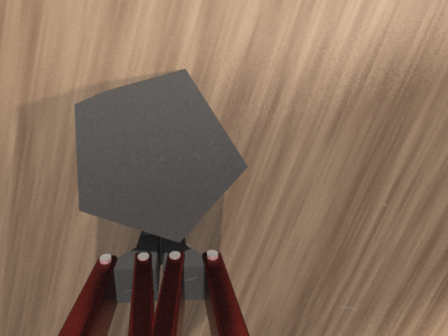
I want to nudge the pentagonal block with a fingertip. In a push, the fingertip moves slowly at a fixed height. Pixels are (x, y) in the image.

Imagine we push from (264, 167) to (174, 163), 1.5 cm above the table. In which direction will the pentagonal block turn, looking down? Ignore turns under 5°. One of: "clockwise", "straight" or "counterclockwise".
clockwise
